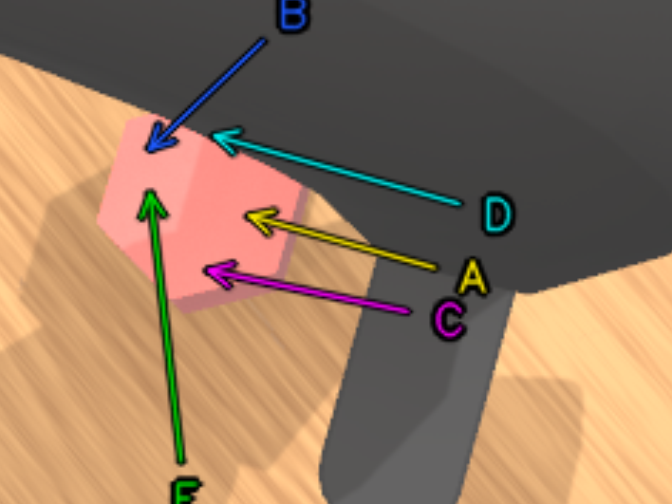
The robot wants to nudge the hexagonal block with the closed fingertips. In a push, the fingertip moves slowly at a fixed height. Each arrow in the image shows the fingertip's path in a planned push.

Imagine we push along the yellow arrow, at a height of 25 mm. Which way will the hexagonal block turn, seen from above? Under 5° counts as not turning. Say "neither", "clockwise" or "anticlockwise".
neither
